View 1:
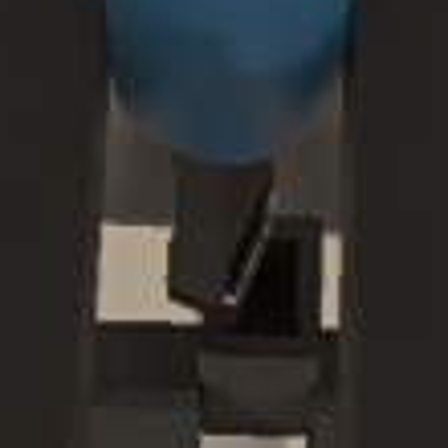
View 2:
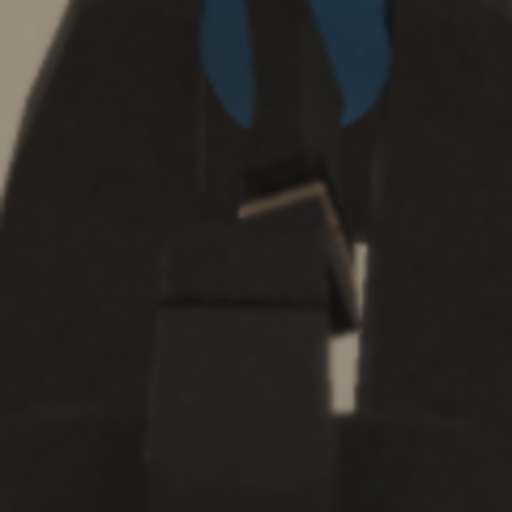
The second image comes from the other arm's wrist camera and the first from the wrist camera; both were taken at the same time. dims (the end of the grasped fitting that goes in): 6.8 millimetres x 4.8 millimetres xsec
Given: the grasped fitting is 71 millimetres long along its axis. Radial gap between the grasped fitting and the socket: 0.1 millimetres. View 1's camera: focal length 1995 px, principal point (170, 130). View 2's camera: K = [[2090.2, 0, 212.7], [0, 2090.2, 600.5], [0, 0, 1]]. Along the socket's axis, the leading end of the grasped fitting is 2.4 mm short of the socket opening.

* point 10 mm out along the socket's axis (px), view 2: (246, 235)

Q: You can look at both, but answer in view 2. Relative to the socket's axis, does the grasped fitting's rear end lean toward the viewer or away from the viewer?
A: toward

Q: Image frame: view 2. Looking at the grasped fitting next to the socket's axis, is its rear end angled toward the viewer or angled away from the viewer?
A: toward

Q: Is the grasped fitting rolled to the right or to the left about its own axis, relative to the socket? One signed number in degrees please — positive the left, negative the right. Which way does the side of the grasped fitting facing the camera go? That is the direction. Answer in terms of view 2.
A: +20.8

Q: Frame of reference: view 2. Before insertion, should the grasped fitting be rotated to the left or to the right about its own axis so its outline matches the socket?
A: right

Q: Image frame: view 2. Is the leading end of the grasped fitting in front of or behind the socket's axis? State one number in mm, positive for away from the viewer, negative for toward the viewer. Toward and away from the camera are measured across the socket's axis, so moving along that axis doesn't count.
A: 0.0
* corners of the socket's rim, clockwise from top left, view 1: (228, 235), (299, 238), (298, 335), (224, 333)

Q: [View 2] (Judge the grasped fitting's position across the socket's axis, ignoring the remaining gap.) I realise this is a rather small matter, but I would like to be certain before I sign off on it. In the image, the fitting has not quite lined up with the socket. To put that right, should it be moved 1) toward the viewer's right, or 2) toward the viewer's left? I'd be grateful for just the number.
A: 2
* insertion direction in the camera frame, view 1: [0.02, 0.38, 0.93]
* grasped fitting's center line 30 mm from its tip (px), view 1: (226, 65)
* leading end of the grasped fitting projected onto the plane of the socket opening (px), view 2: (300, 317)
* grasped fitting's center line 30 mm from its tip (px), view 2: (295, 57)
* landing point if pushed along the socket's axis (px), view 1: (219, 283)
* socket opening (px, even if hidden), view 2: (244, 317)
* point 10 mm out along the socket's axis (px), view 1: (266, 238)
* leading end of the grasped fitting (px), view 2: (300, 297)
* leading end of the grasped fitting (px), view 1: (219, 272)
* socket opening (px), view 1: (262, 285)
